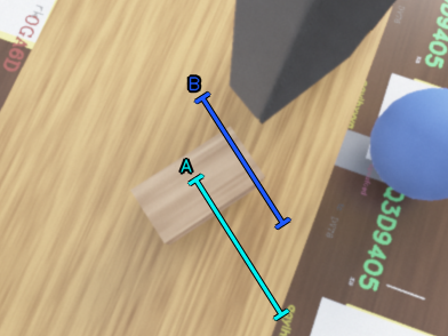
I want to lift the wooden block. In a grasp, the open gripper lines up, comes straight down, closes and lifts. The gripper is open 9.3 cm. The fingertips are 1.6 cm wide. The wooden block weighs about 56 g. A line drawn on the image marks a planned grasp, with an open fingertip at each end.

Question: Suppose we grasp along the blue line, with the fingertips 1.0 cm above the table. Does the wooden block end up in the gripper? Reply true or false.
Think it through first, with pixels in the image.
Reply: Open fingertips: (202, 97) and (282, 223)
Way in: clear.
The fingers overlap it by 3.3 cm from their tips.
Width at the pads: 3.3 cm
Once gripped, the pads press on it head-on.
Weight: about 56 g
Center of mass: (198, 189), 3.1 cm horizontally from the middle of where it's gripped
The pads can hold that.
Answer: true
